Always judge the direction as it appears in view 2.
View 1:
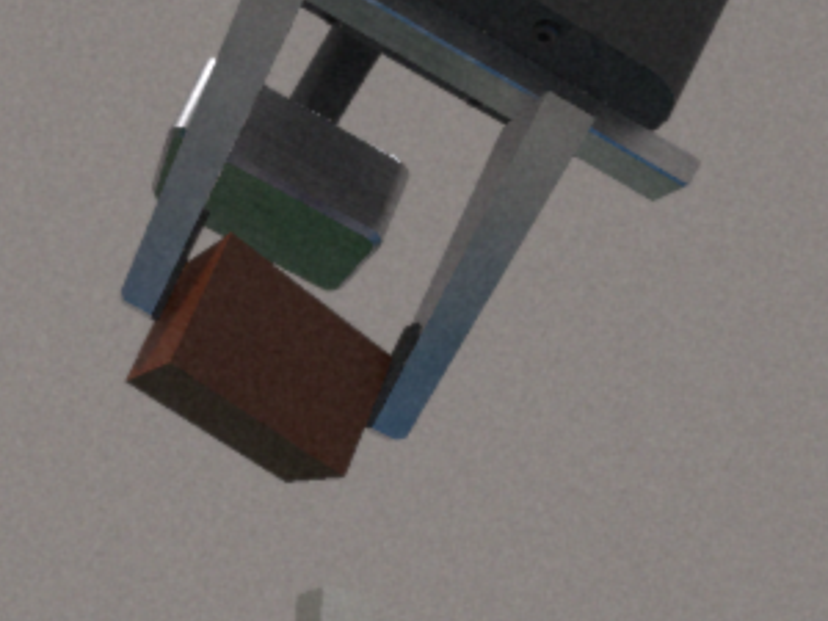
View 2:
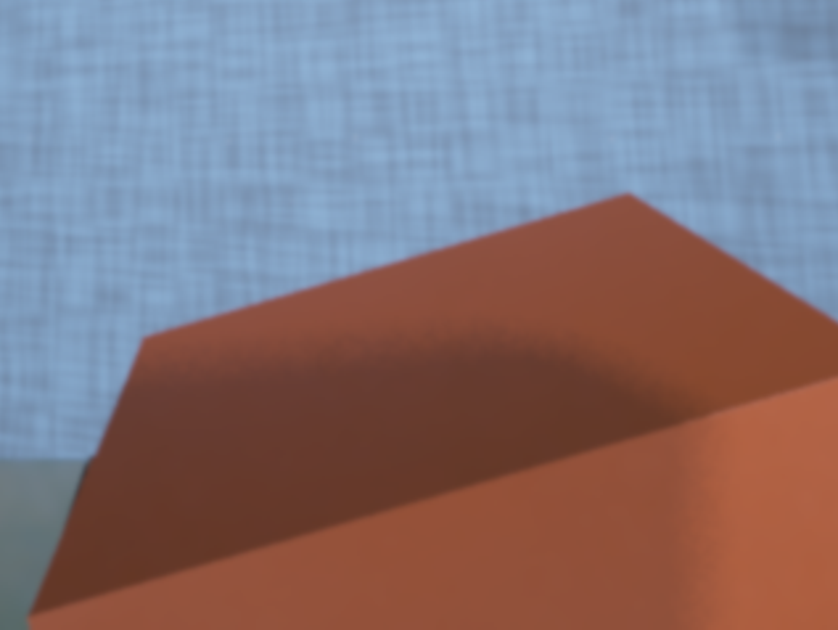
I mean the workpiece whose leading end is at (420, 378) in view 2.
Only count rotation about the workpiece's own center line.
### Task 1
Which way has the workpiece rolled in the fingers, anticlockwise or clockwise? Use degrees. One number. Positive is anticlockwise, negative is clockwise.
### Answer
17
